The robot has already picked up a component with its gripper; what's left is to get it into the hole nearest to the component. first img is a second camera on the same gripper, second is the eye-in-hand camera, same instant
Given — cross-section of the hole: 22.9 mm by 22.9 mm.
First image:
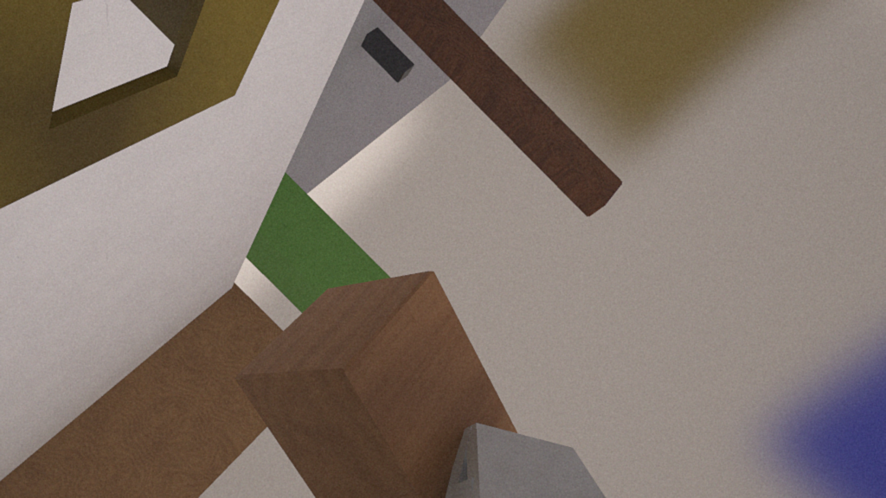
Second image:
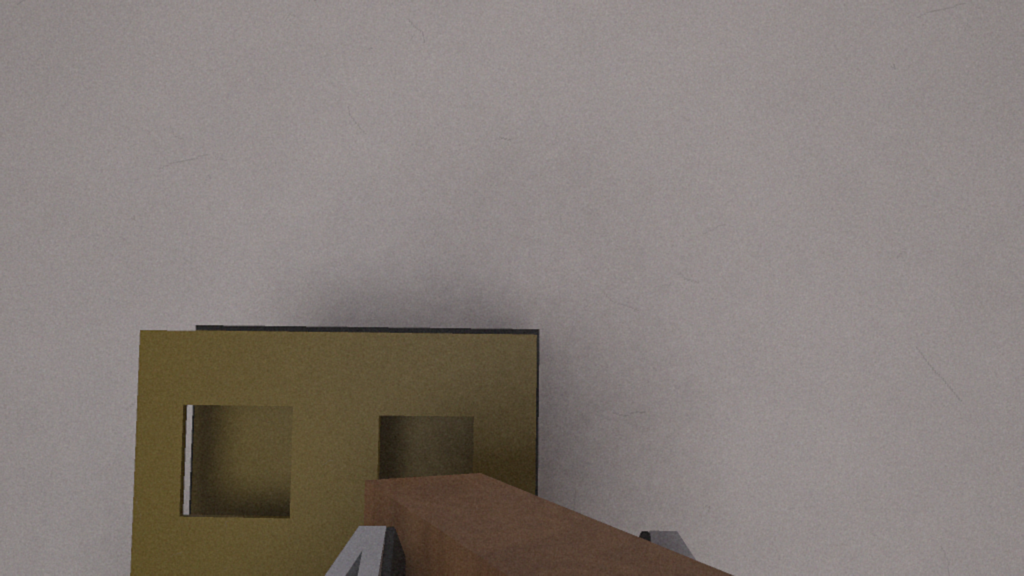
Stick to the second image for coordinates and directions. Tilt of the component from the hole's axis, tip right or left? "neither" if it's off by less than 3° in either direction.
left
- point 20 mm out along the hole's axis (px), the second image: (414, 480)
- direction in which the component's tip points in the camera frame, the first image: [-0.43, -0.84, -0.33]
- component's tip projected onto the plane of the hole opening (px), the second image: (446, 487)
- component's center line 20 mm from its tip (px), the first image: (399, 432)
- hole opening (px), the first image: (134, 46)
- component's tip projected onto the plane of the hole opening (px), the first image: (94, 84)
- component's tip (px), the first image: (334, 322)
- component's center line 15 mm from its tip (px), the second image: (451, 558)
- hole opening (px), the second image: (425, 464)
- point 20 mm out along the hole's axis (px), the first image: (238, 150)
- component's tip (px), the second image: (422, 537)
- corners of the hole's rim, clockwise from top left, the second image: (378, 415), (473, 416), (472, 513), (376, 511)
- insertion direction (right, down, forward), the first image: [-0.71, -0.71, -0.02]
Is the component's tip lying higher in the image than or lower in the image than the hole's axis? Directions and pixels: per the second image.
lower
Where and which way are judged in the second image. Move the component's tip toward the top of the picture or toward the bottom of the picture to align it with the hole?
up
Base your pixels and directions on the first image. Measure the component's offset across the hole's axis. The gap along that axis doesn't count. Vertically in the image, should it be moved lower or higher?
Higher
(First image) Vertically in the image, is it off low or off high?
Low
